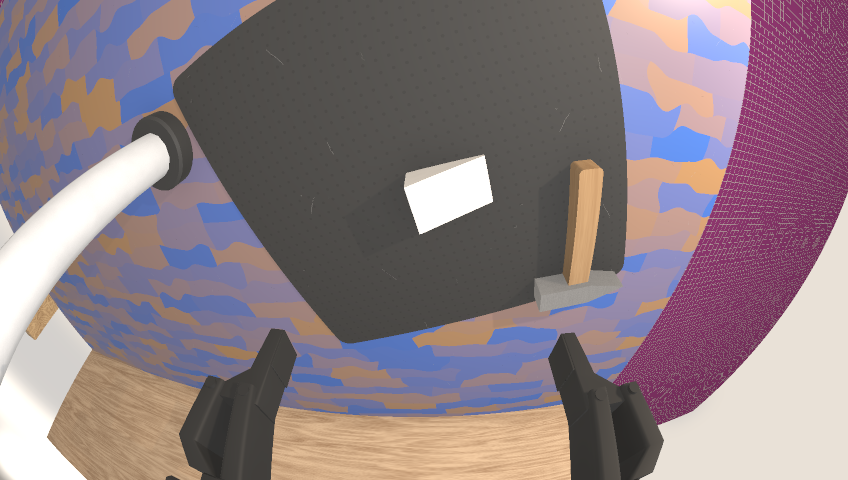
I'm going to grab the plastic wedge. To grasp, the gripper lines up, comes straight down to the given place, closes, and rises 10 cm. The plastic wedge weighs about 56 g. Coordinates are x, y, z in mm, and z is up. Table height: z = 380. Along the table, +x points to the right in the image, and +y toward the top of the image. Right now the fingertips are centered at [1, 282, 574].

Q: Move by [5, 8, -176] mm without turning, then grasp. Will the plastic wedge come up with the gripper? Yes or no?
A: No

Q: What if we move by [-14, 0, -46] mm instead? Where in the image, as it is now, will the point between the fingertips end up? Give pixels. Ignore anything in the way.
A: [395, 273]

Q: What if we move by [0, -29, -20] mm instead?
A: [423, 350]
